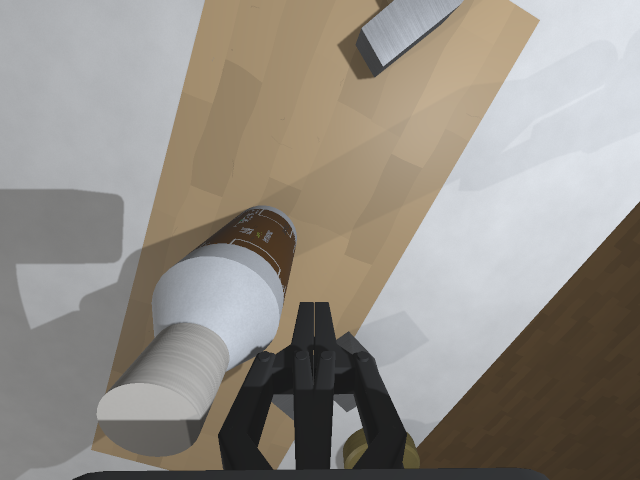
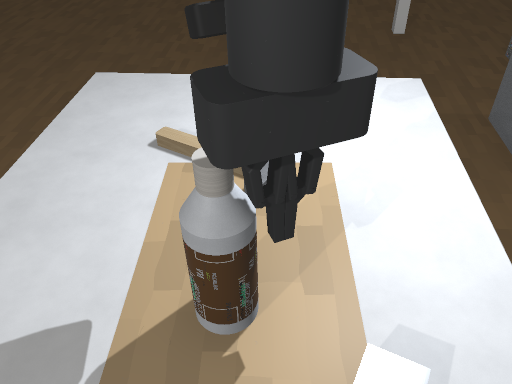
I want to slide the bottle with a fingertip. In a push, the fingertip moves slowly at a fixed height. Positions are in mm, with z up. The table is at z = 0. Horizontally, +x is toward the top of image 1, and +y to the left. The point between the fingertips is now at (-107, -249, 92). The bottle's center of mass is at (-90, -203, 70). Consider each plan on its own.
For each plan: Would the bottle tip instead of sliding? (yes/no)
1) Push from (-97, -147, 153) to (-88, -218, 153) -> yes
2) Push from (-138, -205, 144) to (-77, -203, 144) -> yes
